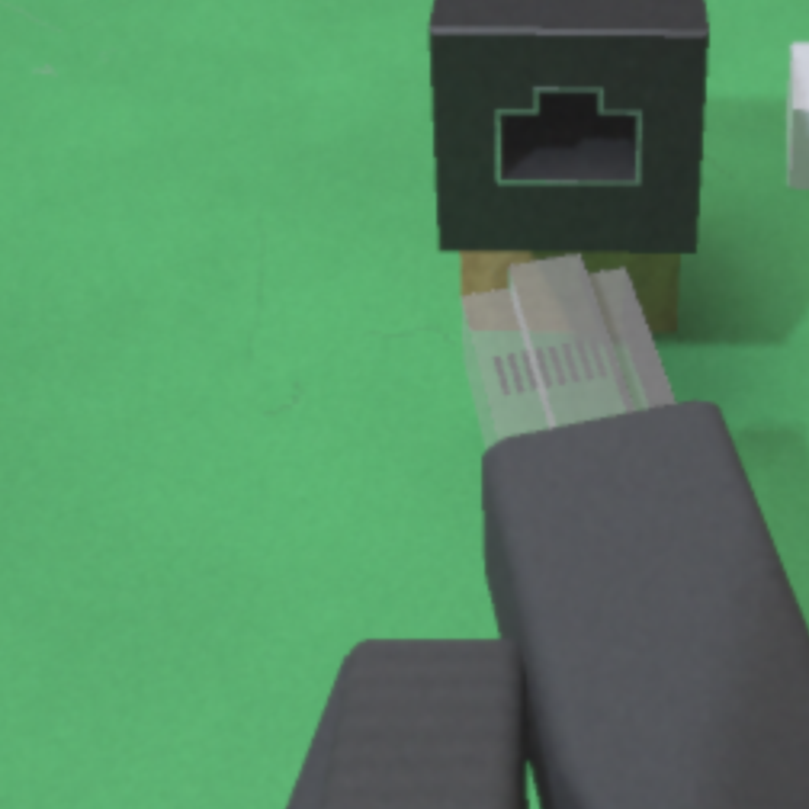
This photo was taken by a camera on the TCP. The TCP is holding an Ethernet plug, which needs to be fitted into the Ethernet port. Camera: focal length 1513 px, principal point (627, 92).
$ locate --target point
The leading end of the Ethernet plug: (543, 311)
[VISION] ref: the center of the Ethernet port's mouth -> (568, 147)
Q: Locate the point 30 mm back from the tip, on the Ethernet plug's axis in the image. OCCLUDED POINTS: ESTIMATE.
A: (666, 705)
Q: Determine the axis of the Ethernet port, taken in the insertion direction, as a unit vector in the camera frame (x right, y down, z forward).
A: [-0.02, -0.49, 0.87]
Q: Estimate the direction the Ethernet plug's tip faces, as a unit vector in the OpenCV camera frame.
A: [-0.27, -0.63, 0.73]
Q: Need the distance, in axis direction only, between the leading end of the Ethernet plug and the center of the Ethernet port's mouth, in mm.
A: 27 mm
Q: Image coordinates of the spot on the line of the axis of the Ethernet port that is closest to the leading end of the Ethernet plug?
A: (563, 347)
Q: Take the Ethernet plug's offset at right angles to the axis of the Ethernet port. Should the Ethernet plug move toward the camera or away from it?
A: away
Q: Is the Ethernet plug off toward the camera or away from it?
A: toward
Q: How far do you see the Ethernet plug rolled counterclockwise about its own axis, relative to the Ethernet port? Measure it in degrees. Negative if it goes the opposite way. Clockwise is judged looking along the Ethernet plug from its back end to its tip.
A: 0.5
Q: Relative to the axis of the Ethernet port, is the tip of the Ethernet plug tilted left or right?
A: left
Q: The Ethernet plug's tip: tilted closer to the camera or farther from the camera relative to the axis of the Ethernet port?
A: closer
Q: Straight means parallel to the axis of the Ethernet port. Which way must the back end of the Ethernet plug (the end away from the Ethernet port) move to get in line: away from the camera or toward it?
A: Toward it
